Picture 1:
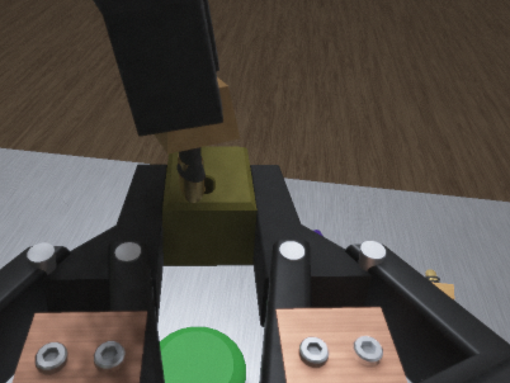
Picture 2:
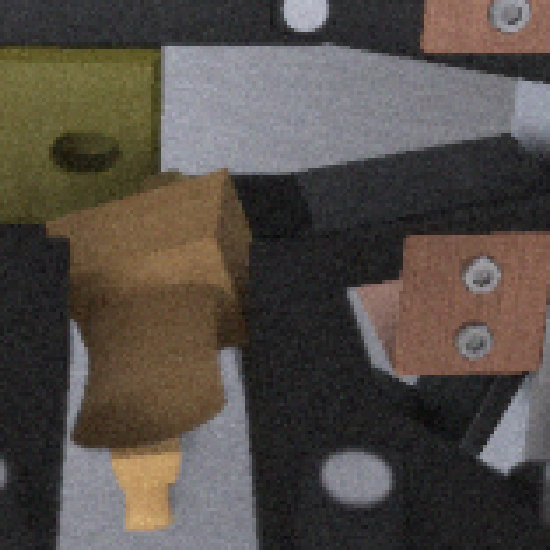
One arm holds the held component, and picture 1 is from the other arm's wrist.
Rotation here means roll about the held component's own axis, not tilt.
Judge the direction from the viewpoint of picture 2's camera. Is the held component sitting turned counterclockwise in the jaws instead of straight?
yes
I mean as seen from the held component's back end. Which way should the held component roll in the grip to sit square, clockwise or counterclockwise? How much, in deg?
clockwise, 21 degrees
